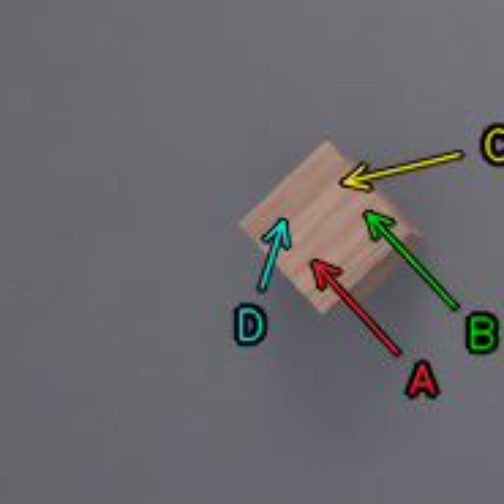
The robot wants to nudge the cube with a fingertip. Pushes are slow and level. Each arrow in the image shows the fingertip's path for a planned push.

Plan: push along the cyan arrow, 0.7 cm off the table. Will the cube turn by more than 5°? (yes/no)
yes

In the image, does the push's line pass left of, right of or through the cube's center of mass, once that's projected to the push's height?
Left of it

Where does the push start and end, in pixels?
From (261, 288) to (283, 221)
